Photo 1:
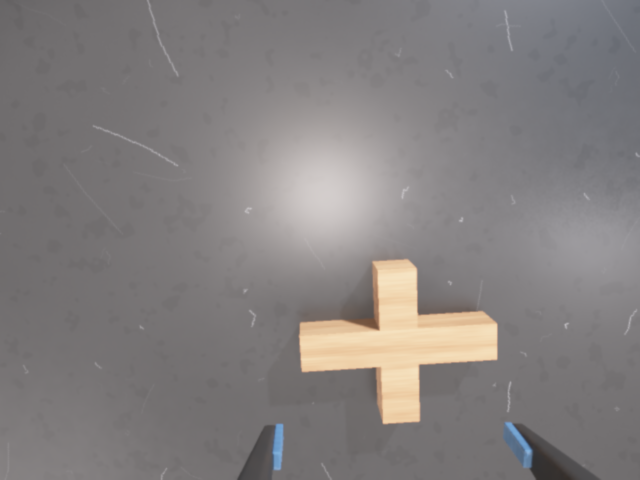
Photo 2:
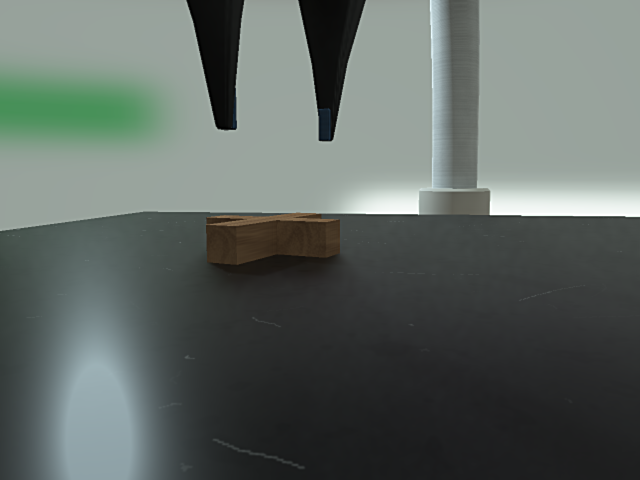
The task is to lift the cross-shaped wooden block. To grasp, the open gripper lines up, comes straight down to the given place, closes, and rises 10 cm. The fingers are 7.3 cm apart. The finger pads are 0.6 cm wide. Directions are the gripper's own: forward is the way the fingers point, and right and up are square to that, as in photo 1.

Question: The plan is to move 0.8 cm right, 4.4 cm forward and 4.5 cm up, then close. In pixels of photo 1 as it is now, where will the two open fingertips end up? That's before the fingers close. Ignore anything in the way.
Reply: [308, 267] and [485, 268]

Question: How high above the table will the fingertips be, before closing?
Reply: 0.9 cm

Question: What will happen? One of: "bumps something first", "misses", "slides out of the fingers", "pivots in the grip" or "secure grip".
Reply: secure grip

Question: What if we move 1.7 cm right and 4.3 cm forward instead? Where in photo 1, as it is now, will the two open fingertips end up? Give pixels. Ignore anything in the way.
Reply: [328, 373] and [500, 372]

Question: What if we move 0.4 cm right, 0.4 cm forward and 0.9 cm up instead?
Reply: [295, 400] and [511, 399]

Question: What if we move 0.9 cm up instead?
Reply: [283, 404] and [505, 403]
